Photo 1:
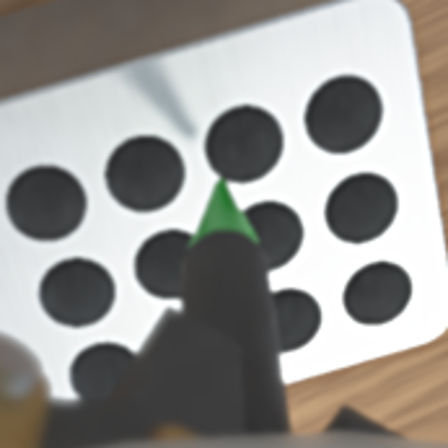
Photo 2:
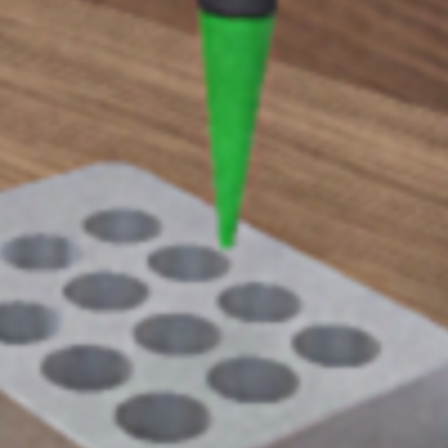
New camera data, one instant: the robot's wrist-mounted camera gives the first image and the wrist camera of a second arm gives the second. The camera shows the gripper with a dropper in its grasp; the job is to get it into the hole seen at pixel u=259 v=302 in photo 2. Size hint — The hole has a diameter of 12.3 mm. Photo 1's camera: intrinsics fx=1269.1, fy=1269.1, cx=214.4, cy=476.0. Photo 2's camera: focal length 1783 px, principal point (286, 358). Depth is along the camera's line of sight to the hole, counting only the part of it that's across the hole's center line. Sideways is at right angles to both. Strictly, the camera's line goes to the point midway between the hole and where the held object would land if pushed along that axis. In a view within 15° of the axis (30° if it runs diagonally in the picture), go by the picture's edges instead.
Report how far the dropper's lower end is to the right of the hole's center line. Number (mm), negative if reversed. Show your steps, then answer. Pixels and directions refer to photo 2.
Tip at (226, 247), hole at (259, 302)
Gap along the axis ≈ 7.2 mm
Pushed straight in, it lands at (223, 292)
Its miss has a component of 36.6 px to the left
Scale that way ≈ 7.05 px/mm
Offset = 36.6 / 7.05 = 5.2 mm
Final answer: -5.2

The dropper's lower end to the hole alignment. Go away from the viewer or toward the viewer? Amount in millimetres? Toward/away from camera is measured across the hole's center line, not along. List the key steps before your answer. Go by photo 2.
Photo 2: tip at (226, 247), hole at (259, 302)
Photo 1: tip at (220, 185), hole at (244, 145)
Let g be the gap along the axis, d the offset away from photo 2's camera, and s the offset to the right in photo 2
s ≈ -5.2 mm
In photo 2 it looks 7.4 mm out along the axis: 0.89 g + 0.47 d + 0.01 s = 7.4
In photo 1 it looks 3.5 mm out along the axis: 0.38 g - 0.77 d - 0.52 s = 3.5
Solving: g = 7.1 mm, d = 2.5 mm
Final answer: 2.5 mm toward

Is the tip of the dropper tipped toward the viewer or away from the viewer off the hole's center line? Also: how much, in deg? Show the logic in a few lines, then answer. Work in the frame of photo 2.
If it were straight, the dropper would be seen about 64° from end-on
It's seen about 73° from end-on
Its rear end leans 73 - 64 = 9° away from the viewer, so its tip points toward the viewer
Final answer: 9° toward
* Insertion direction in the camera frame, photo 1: [-0.15, -0.56, 0.82]
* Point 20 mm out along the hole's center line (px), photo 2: (268, 172)
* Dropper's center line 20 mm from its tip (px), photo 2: (232, 107)
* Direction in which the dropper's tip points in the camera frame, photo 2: [-0.06, 0.93, 0.35]
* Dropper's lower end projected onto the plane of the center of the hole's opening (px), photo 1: (213, 168)
